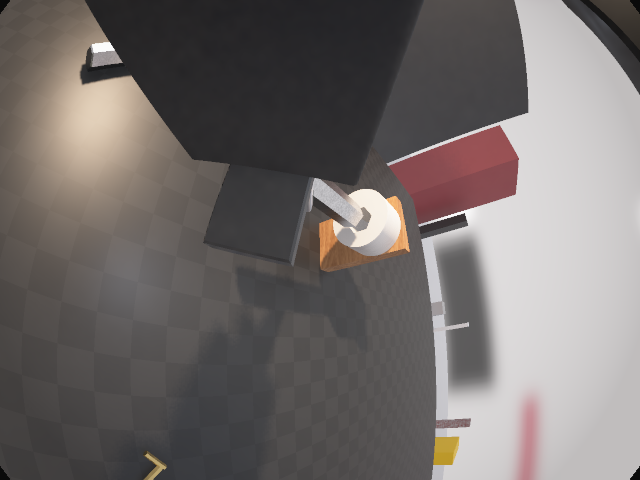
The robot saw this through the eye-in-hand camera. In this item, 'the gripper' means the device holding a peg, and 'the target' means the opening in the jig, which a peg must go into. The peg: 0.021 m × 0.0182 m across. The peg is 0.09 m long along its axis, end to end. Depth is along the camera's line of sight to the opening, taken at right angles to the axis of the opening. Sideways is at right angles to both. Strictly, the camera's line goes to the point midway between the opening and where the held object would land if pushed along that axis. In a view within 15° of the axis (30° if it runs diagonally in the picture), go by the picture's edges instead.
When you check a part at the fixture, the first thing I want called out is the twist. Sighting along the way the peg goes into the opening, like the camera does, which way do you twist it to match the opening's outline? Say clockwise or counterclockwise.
counterclockwise

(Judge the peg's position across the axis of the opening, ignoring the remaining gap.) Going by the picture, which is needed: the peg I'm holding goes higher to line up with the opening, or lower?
higher

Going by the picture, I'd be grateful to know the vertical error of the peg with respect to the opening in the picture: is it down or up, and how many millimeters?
Down, 1.3 mm
